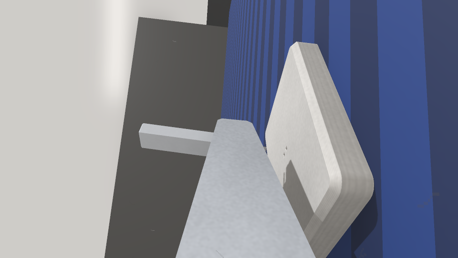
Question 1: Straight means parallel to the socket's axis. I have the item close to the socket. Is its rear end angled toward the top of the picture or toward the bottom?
Top
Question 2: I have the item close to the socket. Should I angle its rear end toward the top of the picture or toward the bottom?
Bottom
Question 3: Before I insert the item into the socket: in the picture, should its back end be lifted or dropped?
Dropped
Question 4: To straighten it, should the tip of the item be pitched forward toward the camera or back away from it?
The tip should be pitched back away from the camera.
